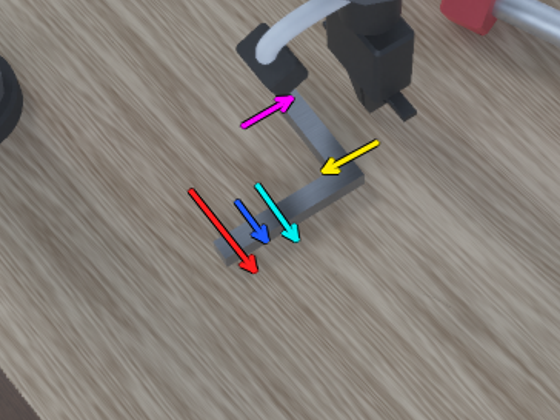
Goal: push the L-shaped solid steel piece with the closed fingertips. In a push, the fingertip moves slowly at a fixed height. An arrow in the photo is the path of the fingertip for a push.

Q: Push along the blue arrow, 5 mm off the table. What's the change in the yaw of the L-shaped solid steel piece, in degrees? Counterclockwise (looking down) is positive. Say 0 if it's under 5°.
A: 20
